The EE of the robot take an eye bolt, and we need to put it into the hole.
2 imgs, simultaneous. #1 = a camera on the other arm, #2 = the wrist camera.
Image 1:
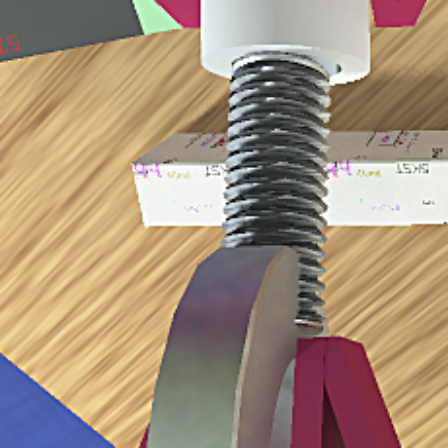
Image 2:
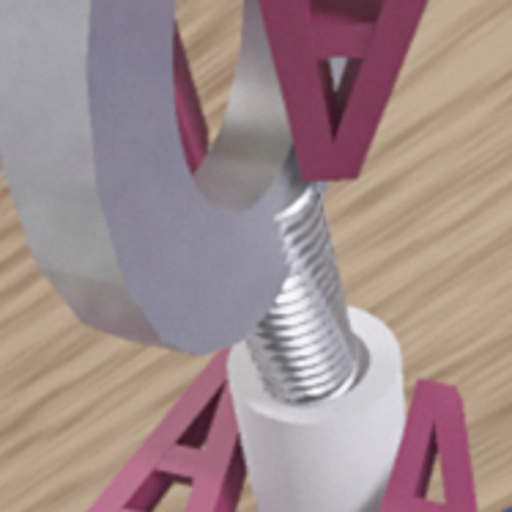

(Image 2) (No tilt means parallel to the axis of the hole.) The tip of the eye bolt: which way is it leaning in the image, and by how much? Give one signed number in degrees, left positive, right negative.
-4°

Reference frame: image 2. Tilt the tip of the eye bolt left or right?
Left

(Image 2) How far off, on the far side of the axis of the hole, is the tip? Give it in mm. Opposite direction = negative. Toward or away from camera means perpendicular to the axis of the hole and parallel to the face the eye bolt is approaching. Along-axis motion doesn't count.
-1.9

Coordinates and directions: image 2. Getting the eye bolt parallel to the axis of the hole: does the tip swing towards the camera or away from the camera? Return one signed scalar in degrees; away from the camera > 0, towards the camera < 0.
-10

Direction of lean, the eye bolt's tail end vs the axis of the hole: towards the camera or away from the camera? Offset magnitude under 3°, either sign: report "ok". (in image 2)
towards

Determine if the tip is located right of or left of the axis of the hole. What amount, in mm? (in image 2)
left, 0.7 mm
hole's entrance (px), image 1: [287, 67]
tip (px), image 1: [281, 72]
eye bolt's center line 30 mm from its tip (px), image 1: [269, 370]
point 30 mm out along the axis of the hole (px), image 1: [290, 360]
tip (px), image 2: [308, 368]
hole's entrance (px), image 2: [314, 360]
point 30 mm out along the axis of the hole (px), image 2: [278, 93]
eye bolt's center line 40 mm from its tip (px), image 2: [215, 40]
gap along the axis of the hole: 1.0 mm
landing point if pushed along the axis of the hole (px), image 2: [309, 375]
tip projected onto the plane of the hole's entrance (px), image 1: [281, 62]
